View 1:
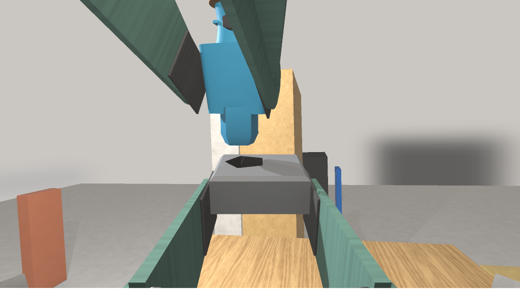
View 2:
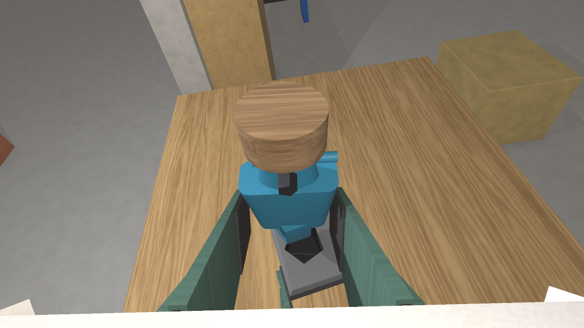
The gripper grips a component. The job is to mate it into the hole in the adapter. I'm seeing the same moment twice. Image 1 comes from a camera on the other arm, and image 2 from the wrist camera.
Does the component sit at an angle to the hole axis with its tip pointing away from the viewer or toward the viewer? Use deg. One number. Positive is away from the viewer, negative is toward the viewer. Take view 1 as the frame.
-5
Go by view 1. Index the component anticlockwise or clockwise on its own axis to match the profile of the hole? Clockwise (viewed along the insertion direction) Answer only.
anticlockwise
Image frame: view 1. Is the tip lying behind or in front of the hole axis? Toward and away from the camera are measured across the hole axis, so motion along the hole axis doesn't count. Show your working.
View 1: tip at (239, 143), hole at (245, 161)
View 2: tip at (293, 229), hole at (303, 243)
Let g be the gap along the axis, d the offset away from view 1's camera, and s the offset to the right in view 1
s ≈ -2.7 mm
In view 1 it looks 8.7 mm out along the axis: 0.95 g + 0.3 d = 8.7
In view 2 it looks 6.2 mm out along the axis: 0.29 g + 0.87 d + 0.39 s = 6.2
Solving: g = 7.3 mm, d = 5.9 mm
Answer: behind
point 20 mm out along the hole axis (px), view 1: (245, 118)
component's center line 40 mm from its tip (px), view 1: (238, 56)
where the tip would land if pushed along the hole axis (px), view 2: (294, 234)
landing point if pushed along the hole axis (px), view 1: (239, 158)
